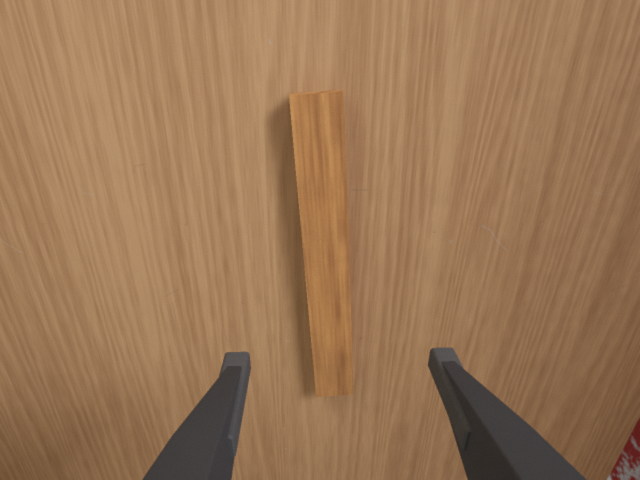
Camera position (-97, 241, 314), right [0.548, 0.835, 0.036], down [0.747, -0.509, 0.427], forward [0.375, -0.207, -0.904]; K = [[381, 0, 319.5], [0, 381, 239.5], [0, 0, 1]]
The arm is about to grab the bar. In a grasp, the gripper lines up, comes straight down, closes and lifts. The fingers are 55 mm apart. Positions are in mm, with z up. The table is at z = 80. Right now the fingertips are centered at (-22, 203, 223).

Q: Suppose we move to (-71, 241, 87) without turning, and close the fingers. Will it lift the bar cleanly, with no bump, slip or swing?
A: Yes.
